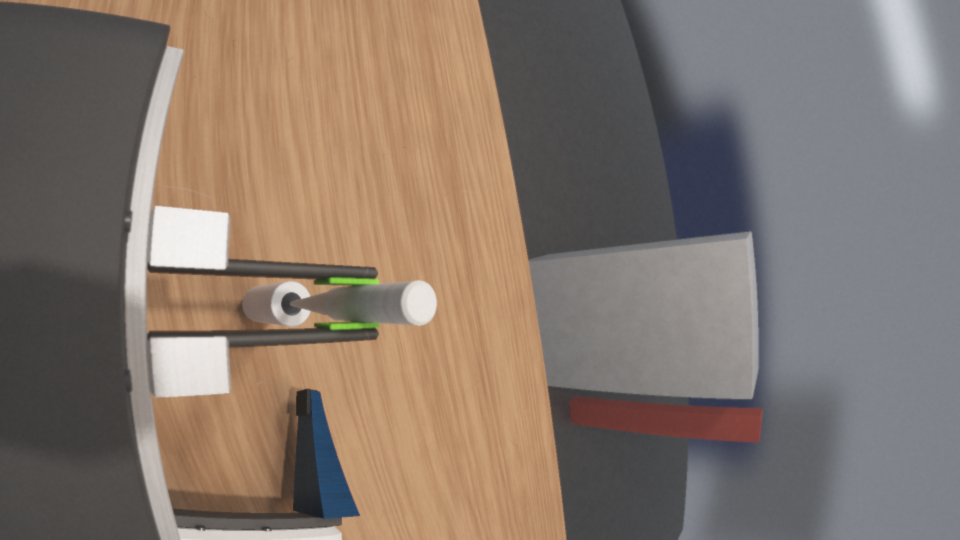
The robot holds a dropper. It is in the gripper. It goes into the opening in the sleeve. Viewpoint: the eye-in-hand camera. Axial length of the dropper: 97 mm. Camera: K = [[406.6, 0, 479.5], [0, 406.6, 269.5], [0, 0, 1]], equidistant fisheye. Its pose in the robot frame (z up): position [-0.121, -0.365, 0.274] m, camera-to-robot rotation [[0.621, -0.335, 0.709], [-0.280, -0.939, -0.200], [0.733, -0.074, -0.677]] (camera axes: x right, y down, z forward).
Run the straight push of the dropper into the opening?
Yes. It's lined up and straight, so guide it straight in.
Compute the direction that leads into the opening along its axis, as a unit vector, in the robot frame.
[0.00, 0.00, -1.00]
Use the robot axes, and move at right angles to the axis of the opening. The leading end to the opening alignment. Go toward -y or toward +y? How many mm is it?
0.1 mm -y
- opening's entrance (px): [291, 303]
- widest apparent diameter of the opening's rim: 24 px
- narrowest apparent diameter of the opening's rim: 21 px
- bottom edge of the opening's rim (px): [292, 315]
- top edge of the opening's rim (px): [291, 291]
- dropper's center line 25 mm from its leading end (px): [312, 303]
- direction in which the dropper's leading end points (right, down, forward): [-0.73, 0.07, 0.68]
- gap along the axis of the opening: 0.2 mm
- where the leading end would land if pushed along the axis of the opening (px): [291, 303]
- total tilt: 0 degrees
